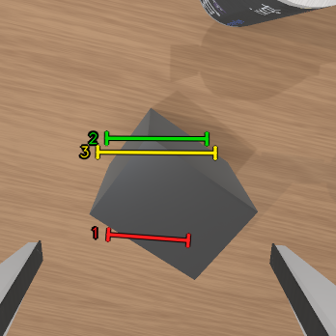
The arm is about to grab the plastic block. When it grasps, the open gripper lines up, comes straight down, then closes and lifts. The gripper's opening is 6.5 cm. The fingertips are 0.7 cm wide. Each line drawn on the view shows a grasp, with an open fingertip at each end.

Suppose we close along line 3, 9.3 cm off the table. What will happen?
The fingers miss it, and close on air.
